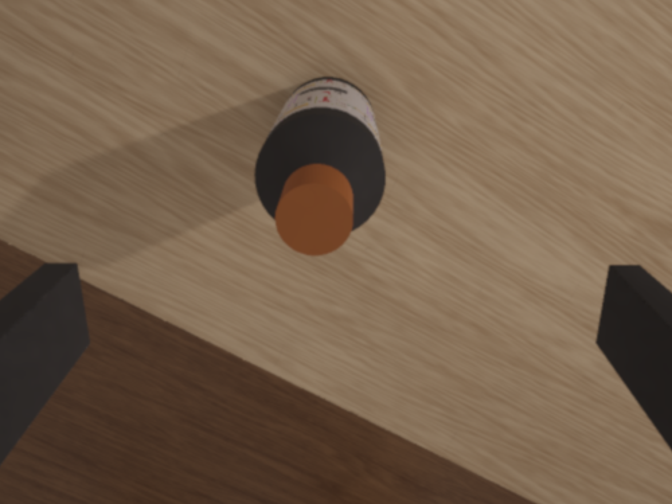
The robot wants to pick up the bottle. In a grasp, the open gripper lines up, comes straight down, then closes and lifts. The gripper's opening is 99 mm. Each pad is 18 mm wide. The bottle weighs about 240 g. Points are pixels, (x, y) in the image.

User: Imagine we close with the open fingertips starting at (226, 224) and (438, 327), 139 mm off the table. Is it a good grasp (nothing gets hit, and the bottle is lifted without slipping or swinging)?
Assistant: No.
